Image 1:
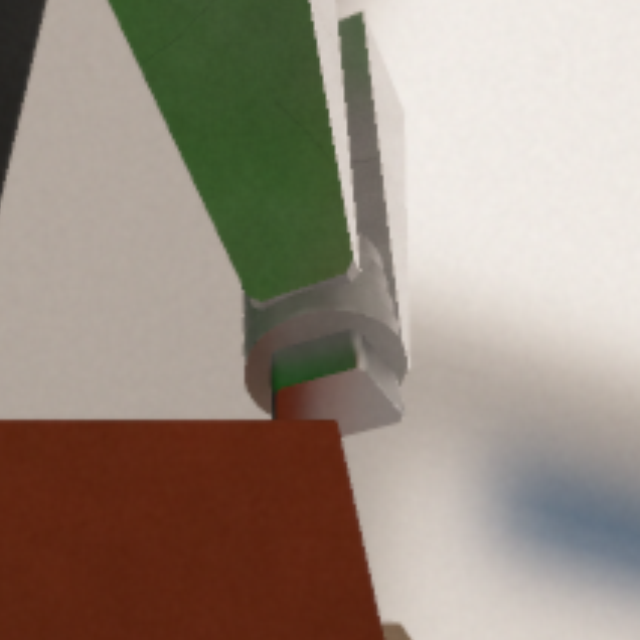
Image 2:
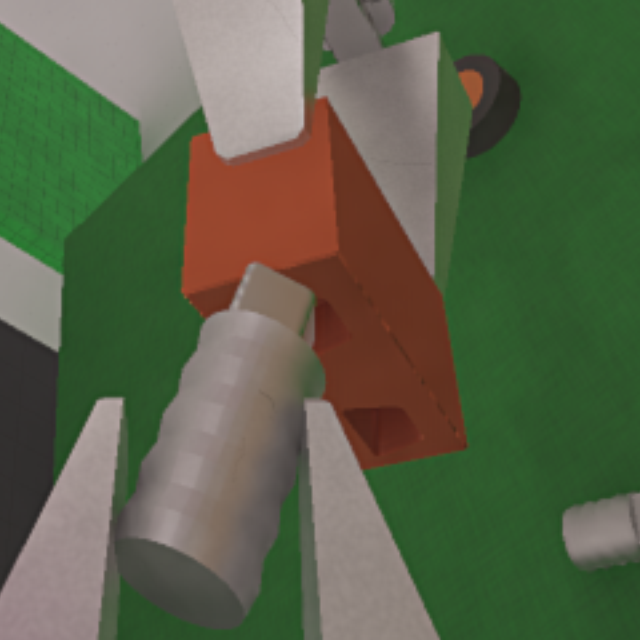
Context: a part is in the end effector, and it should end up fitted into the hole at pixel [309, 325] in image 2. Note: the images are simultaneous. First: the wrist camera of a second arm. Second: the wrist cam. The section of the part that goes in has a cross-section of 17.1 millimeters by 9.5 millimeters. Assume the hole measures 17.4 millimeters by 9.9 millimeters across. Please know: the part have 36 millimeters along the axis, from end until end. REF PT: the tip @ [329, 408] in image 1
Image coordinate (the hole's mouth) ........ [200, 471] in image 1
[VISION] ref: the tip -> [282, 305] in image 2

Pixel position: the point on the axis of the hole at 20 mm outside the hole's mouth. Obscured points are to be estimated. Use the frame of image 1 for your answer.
[187, 339]
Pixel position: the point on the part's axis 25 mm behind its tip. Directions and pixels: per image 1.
[315, 305]
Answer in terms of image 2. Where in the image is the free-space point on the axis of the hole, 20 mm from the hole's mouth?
[316, 460]
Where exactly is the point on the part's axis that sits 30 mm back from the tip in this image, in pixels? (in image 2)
[198, 527]
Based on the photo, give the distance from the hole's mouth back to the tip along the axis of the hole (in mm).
7.1 mm
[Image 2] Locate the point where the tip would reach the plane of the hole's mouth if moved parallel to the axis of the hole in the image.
[281, 260]
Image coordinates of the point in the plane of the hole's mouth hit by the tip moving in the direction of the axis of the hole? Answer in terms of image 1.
[340, 458]
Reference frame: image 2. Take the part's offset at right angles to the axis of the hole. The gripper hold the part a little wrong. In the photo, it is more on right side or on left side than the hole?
Left side
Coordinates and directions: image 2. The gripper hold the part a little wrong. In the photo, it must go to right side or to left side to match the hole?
Right side
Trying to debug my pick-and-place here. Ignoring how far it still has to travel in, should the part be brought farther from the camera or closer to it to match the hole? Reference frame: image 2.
Farther
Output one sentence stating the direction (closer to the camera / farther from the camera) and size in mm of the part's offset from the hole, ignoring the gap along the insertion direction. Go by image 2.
The part is 16.5 mm closer to the camera.
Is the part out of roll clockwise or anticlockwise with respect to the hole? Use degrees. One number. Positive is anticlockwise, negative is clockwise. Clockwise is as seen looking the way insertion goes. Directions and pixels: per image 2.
-23
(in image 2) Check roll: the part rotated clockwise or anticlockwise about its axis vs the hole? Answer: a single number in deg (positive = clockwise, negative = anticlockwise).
23
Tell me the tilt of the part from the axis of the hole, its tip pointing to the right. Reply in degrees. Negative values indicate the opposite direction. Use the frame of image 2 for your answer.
20
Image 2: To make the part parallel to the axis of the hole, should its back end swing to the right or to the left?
Right
